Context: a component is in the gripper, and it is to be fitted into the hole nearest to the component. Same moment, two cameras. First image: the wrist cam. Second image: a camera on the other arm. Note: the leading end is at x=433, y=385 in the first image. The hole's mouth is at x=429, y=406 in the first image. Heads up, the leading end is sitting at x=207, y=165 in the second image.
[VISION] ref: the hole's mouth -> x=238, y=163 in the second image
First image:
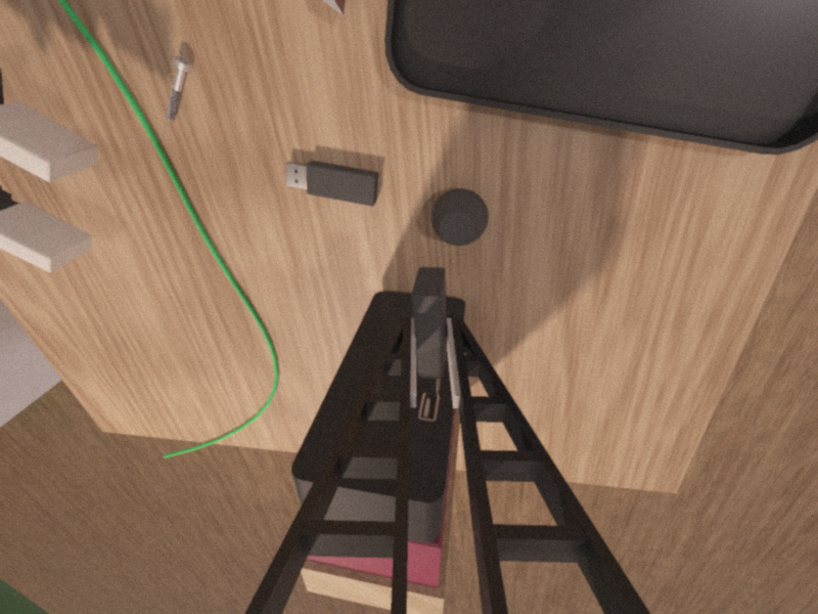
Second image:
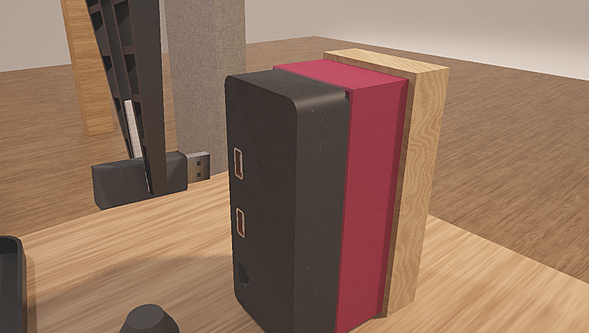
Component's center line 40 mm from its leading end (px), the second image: x=117, y=183
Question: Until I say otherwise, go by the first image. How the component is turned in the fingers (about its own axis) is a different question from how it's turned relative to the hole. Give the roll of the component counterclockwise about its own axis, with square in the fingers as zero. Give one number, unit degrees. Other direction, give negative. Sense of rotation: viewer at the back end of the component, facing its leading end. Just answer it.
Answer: -9
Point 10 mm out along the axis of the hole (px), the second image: x=219, y=168
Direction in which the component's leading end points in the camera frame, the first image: [0.07, 0.80, 0.59]
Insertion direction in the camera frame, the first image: [0.01, 0.84, 0.55]
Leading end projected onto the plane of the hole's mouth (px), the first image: x=432, y=411
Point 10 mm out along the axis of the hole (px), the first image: x=429, y=388
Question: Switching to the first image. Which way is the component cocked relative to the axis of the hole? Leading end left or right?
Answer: Right
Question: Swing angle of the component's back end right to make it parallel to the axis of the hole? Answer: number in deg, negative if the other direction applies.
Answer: +3
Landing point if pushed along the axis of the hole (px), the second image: x=236, y=158
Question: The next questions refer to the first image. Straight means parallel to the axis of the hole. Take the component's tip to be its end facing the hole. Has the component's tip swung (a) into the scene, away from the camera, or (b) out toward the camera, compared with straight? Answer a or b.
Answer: a
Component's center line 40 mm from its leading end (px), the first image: x=430, y=301
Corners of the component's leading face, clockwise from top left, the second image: x=205, y=151, x=210, y=154, x=210, y=179, x=205, y=176
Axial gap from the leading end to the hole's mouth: 15 mm
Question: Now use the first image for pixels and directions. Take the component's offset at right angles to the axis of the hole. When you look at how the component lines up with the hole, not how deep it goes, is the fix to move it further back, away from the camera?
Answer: Yes
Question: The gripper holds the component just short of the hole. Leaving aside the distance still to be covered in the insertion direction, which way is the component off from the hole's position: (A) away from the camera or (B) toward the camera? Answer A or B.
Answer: B
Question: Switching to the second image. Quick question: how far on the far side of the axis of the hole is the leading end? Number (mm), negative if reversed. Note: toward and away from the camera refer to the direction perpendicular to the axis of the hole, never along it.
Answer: +1
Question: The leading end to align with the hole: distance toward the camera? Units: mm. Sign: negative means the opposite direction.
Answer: +1
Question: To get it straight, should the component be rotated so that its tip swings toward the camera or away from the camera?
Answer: Toward the camera
